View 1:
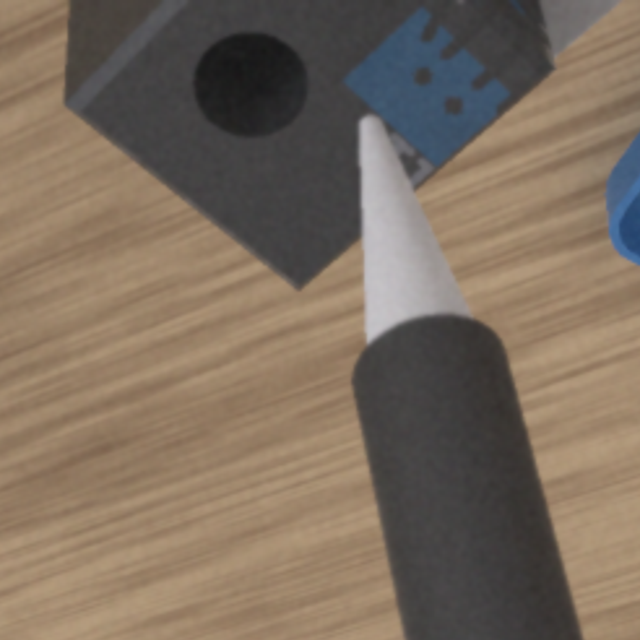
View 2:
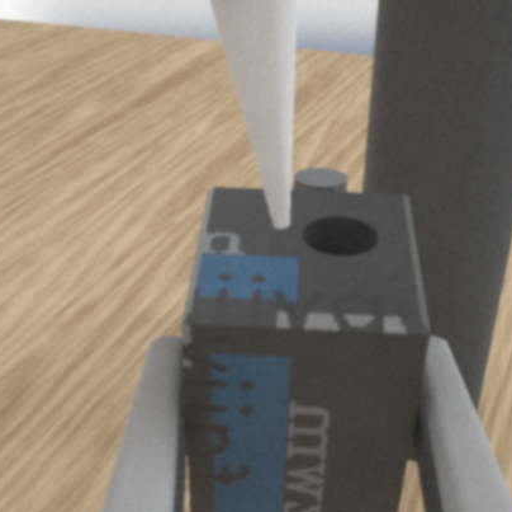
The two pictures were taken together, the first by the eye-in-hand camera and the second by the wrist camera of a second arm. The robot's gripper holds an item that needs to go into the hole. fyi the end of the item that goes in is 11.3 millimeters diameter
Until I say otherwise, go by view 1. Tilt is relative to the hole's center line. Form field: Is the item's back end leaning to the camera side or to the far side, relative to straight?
The back end leans 7° to the far side.

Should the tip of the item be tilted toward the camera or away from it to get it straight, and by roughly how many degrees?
Away from the camera, 7°

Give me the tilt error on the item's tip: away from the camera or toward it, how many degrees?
Toward the camera, 7°

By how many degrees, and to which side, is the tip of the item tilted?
5° to the left

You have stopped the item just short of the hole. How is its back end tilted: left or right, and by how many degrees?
Right, 5°

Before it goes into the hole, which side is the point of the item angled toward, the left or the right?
It's angled toward the left.

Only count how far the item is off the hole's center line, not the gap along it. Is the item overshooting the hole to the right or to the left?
right

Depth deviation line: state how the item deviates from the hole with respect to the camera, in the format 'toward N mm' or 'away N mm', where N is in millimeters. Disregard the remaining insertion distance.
away 1.8 mm
